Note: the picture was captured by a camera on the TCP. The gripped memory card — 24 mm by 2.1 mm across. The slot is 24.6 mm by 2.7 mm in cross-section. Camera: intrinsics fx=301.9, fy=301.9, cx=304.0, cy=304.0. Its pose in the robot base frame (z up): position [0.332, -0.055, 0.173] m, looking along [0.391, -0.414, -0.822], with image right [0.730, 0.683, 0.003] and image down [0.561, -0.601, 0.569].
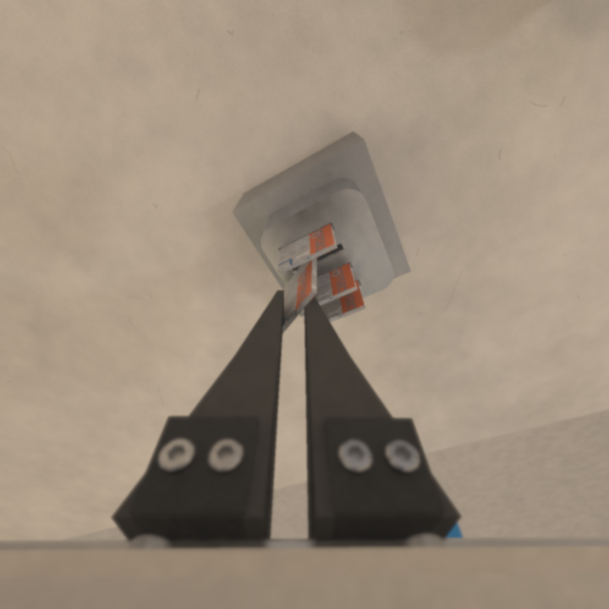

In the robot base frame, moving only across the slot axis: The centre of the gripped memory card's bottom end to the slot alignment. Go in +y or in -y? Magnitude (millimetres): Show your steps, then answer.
Move right ≈ 7.9 mm, along [0.71, 0.70, 0.00]
Move away from the camera ≈ -3.8 mm, along [0.70, -0.71, 0.00]
y: 7.9 × 0.7 + -3.8 × -0.71 = 8.2 mm
=> 8.2 mm +y
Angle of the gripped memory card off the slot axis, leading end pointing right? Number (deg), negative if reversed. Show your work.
Leading end at [299, 271]
30 mm back along its center line: [295, 312]
If it were straight, that would be at [298, 311]
The difference has a component of 2.9 px left
At about 2.8 px/mm, that's 2.9 / 2.8 = 1.0 mm
Its back end leans asin(1.0 / 30) = 2° that way, so its leading end points right
=> 2
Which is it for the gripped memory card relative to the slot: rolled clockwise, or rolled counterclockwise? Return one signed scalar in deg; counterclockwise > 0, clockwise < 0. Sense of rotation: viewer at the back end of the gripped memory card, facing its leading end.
29
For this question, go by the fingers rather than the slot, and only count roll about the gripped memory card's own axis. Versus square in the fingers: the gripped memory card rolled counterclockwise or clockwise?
clockwise
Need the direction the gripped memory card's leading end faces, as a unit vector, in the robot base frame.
[0.02, 0.03, -1.00]
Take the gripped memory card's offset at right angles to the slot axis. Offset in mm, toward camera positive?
-3.8 mm
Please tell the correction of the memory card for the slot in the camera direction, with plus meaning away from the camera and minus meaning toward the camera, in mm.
-3.8 mm
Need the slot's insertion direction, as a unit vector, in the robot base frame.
[0.00, 0.00, -1.00]
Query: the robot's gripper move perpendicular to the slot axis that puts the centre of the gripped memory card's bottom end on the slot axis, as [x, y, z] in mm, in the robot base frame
[2.9, 8.2, 0.0]
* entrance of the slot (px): [316, 258]
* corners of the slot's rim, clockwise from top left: [290, 267], [340, 244], [343, 249], [293, 272]
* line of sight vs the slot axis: 26 degrees
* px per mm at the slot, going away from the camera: 2.0
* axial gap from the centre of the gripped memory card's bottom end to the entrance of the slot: 4.3 mm
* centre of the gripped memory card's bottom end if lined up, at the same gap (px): [316, 263]
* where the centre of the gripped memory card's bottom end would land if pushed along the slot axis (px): [299, 266]
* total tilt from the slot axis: 2 degrees
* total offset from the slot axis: 8.7 mm
